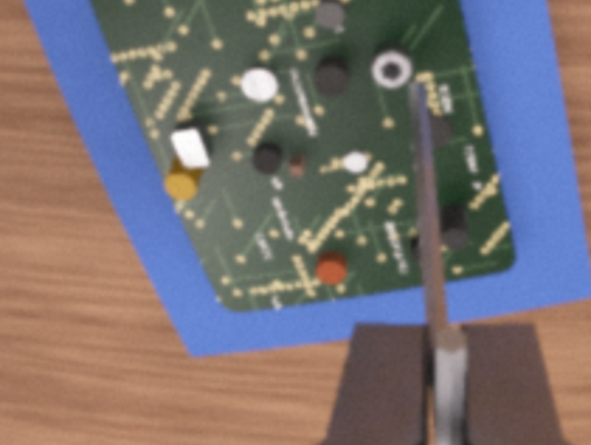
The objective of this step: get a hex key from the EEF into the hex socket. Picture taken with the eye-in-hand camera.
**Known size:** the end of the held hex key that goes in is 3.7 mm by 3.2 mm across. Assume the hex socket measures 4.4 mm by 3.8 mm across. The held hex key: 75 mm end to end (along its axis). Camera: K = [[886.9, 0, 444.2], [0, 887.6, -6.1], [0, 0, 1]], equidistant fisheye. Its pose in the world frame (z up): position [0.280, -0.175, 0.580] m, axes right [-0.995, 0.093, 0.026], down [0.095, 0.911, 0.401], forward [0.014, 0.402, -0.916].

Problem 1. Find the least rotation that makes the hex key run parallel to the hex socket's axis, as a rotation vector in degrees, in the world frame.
[11, 2, 0]
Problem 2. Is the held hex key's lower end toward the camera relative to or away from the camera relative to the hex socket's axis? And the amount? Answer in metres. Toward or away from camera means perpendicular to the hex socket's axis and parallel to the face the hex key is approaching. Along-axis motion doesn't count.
Away, 0.0028 m
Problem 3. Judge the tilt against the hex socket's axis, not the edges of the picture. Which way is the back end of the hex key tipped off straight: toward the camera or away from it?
The back end is tipped away from the camera.
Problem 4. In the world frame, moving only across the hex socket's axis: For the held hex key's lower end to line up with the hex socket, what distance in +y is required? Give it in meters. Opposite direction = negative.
-0.0035
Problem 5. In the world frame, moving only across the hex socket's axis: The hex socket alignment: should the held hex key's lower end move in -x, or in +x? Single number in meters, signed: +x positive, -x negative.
0.0044
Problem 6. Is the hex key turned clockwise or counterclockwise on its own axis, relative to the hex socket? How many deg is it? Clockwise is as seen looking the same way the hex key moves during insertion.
Hard to tell from this view: somewhere between 23 degrees clockwise and 16 degrees counterclockwise. I'd look again from closer, or from another side.
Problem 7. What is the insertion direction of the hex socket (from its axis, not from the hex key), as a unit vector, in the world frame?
[0.00, 0.00, -1.00]
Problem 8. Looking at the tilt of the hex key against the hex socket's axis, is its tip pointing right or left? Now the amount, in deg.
Left, 3 degrees
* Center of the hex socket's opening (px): [391, 71]
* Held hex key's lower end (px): [417, 86]
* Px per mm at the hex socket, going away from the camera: 4.7
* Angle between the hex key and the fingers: 11 degrees
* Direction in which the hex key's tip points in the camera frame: [-0.08, -0.56, 0.82]
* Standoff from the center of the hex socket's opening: 0.0004 m
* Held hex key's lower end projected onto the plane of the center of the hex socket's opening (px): [417, 85]
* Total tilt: 11 degrees
